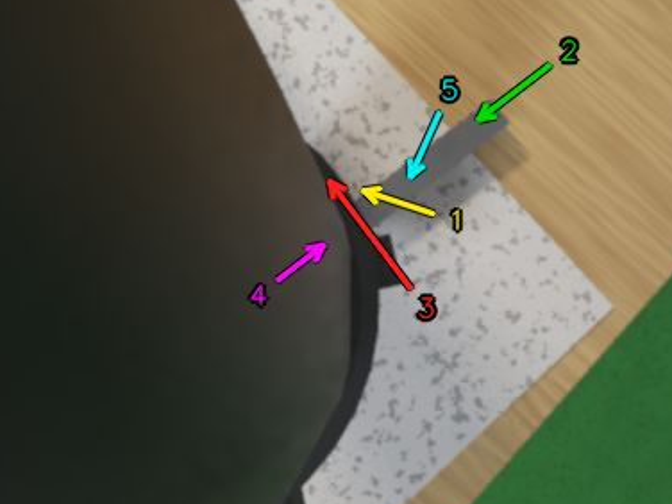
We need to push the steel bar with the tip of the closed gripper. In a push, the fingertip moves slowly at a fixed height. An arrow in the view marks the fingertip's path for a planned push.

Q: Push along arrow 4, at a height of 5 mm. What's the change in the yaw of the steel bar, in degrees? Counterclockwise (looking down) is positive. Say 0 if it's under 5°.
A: 0
